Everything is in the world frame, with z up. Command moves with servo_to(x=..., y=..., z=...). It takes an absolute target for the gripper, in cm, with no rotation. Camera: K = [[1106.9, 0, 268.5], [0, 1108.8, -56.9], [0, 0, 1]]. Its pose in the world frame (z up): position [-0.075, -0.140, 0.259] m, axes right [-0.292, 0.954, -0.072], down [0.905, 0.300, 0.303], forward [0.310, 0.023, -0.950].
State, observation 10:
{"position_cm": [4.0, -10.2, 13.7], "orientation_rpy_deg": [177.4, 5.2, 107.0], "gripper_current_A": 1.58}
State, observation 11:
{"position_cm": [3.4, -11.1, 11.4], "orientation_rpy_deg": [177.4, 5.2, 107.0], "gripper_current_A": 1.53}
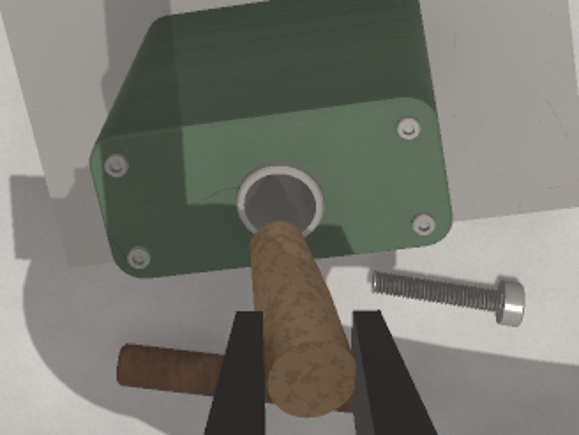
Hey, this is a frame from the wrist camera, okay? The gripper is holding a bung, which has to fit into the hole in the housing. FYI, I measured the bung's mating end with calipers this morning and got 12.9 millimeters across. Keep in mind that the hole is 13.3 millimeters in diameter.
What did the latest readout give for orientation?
[177.4, 5.2, 107.0]

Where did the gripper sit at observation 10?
[4.0, -10.2, 13.7]

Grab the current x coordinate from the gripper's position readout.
3.4 cm
